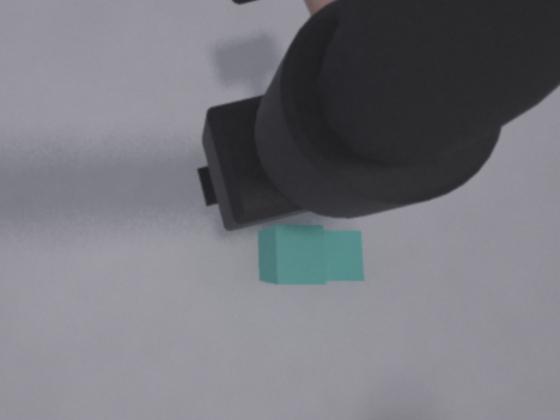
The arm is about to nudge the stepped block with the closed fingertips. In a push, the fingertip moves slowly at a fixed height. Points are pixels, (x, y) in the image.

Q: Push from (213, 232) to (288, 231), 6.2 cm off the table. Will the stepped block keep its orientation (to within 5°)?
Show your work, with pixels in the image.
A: In the image, it goes mostly right.
The center of mass is at (297, 255). Projected to the push's height, it's at (311, 254).
The push's line passes above the center of mass.
Pushing right, above the center of mass, turns it clockwise.
Answer: No.
